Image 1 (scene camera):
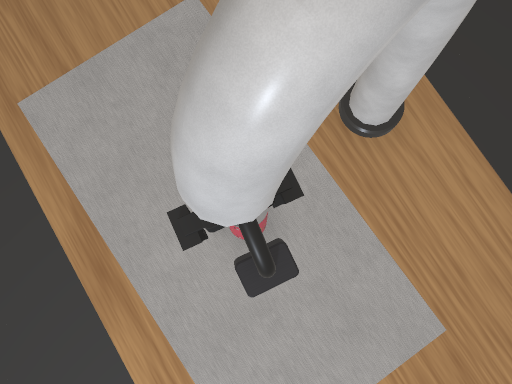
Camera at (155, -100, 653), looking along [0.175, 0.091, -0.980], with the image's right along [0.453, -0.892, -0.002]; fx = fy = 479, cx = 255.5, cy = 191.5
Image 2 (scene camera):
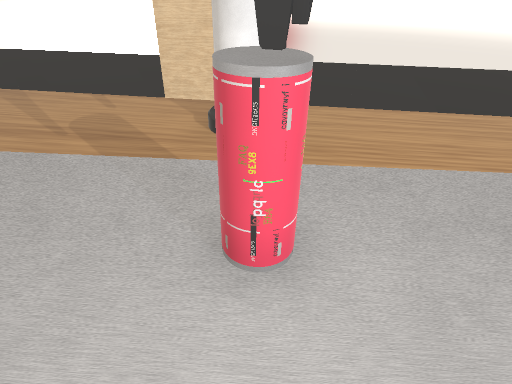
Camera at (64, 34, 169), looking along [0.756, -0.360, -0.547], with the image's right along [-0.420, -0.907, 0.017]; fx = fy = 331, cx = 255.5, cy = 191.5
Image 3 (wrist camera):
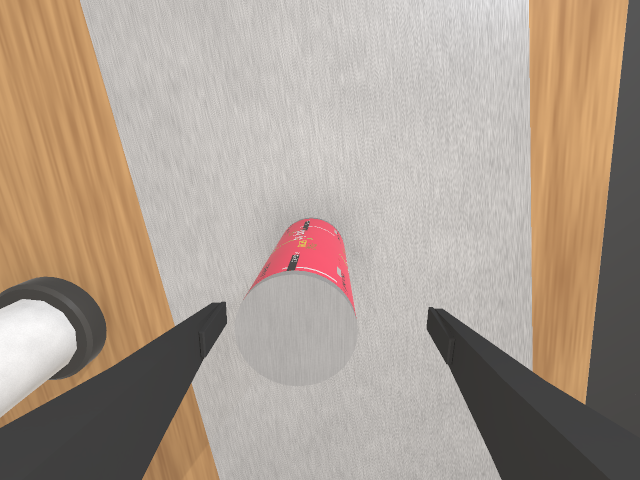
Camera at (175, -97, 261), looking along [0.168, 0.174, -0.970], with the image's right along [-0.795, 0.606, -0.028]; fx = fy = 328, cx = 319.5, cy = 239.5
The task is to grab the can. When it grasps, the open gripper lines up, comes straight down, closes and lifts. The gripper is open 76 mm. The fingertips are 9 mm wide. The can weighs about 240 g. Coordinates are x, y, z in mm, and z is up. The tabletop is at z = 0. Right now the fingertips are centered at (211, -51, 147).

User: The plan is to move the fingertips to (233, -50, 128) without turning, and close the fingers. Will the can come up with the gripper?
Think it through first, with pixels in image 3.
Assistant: Open fingertips: (205, 323) and (375, 328)
Their height above the table: 128 mm
Way in: clear.
The fingers overlap it by 6 mm from their tips.
Width at the pads: 52 mm
Once gripped, the pads press on it head-on.
Weight: about 240 g
Center of mass: (306, 277), 1 mm horizontally from the middle of where it's gripped
The pads can hold that.
Answer: Yes.
